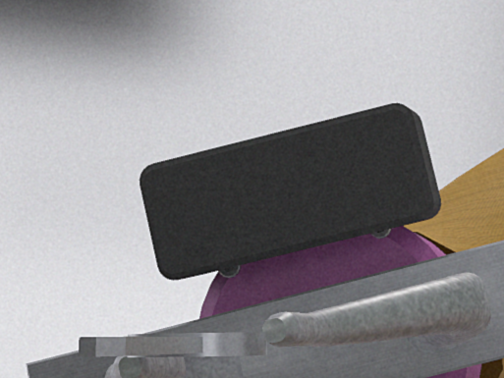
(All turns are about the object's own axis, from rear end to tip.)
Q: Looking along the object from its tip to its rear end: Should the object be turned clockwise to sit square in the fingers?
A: No
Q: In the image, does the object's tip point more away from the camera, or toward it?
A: Toward
